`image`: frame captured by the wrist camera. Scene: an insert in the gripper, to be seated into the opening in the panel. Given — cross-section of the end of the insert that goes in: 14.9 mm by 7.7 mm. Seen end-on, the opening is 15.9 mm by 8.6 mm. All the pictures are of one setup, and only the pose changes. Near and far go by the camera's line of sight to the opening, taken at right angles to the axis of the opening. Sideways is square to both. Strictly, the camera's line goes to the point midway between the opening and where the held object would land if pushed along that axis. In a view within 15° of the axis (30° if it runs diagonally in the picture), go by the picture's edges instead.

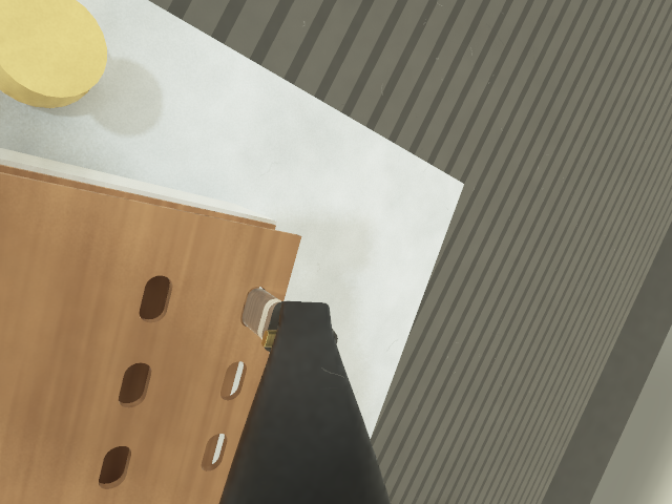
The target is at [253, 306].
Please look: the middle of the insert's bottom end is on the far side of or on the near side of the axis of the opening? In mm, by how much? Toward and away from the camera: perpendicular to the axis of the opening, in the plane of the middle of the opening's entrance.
0.2 mm to the near side
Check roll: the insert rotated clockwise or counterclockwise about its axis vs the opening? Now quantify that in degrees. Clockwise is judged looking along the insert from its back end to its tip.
0°
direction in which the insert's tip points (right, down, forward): [-0.60, -0.26, 0.76]

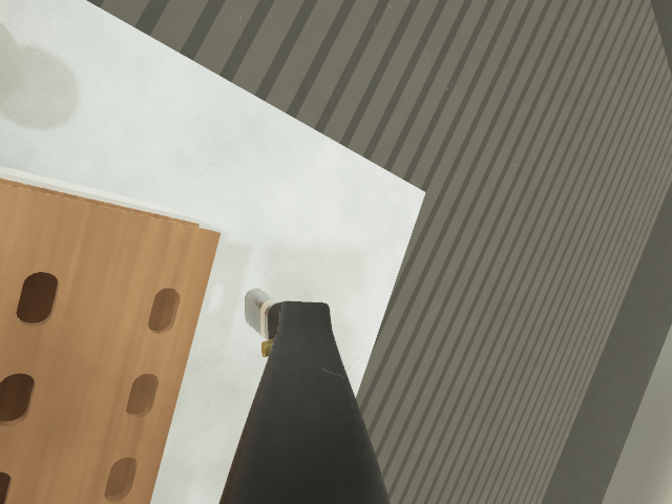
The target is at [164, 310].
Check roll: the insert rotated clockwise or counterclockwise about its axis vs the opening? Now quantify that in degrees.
20° counterclockwise
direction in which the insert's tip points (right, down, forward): [-0.60, -0.26, 0.76]

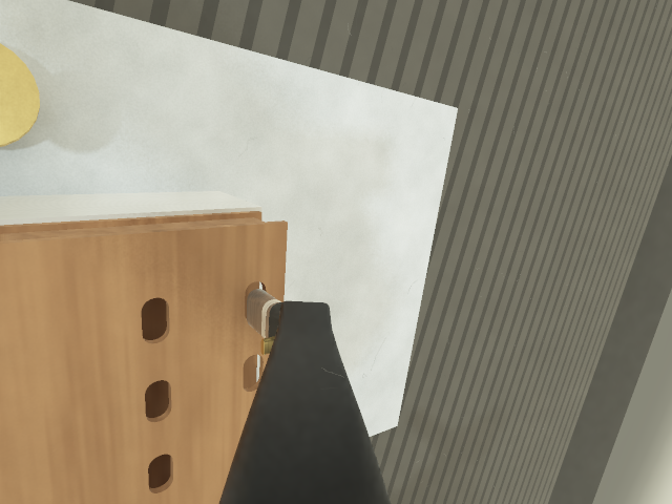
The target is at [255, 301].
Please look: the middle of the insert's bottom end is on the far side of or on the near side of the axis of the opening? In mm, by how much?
1.4 mm to the far side
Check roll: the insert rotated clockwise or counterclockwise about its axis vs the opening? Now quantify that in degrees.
0°
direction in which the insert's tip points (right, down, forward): [-0.57, -0.25, 0.78]

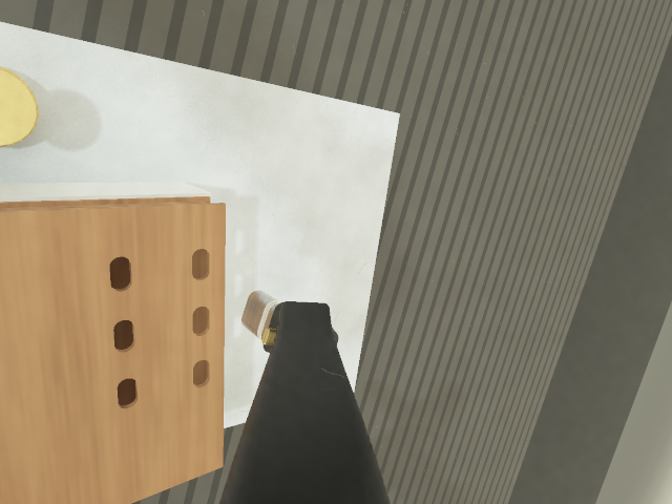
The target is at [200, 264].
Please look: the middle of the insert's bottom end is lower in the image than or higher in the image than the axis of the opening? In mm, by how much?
2.4 mm higher
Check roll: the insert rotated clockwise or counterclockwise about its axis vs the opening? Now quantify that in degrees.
18° clockwise
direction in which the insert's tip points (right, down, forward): [-0.60, -0.24, 0.76]

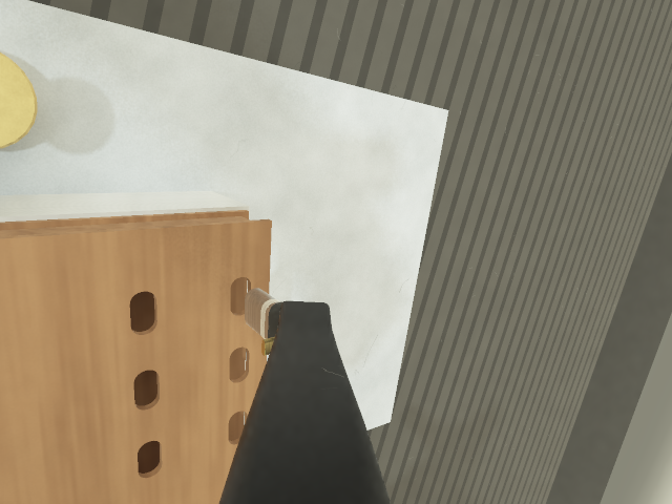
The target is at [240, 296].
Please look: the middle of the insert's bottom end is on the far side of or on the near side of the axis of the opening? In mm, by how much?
0.0 mm
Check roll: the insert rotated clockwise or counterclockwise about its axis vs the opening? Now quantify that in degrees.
0°
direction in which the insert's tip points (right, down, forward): [-0.60, -0.26, 0.76]

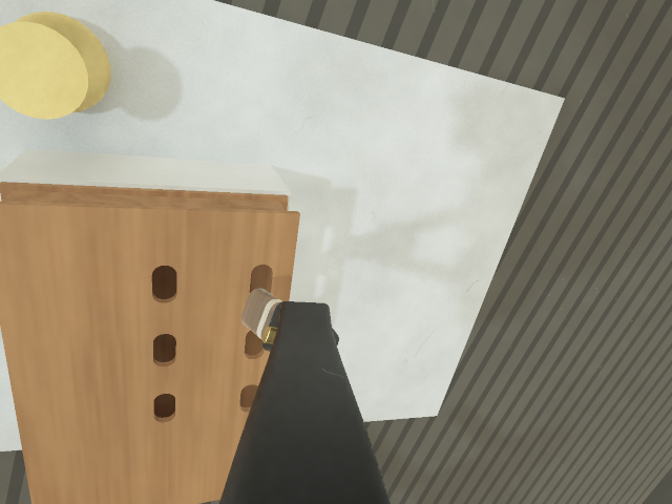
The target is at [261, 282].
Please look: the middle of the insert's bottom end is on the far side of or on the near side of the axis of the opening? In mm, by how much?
0.7 mm to the far side
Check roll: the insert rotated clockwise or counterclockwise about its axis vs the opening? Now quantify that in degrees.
21° clockwise
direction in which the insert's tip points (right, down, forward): [-0.60, -0.26, 0.76]

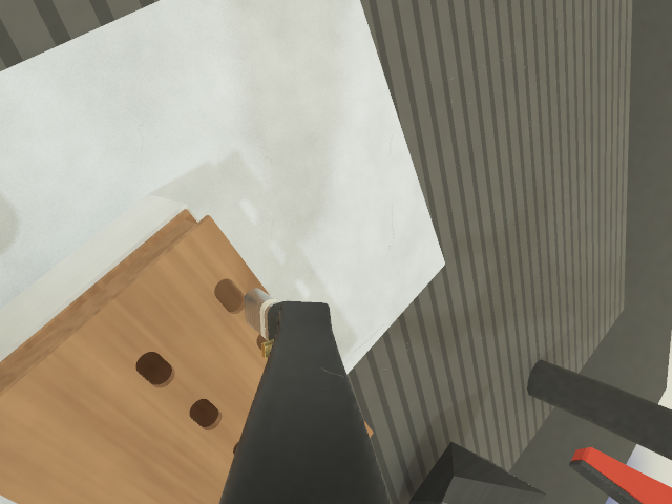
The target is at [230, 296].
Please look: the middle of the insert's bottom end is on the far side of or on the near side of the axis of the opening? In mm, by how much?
5.1 mm to the far side
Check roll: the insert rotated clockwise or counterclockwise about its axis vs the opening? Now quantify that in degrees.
31° clockwise
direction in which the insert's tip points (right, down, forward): [-0.60, -0.26, 0.76]

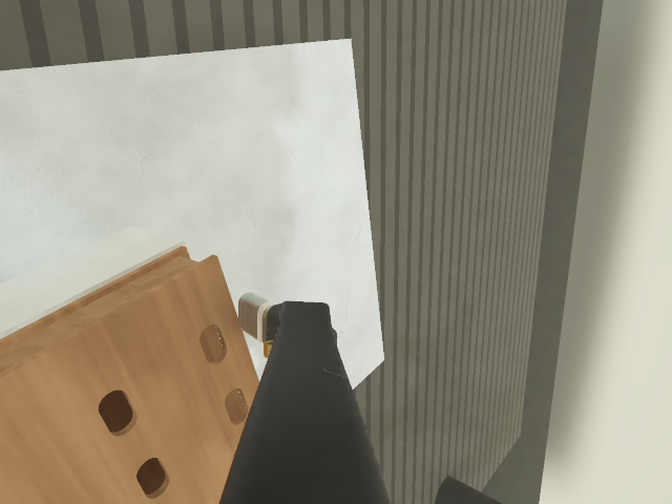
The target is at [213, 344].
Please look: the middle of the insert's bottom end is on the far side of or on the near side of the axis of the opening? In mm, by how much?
5.3 mm to the far side
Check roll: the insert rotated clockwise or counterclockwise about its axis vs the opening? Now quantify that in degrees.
18° clockwise
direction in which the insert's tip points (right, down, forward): [-0.67, -0.22, 0.71]
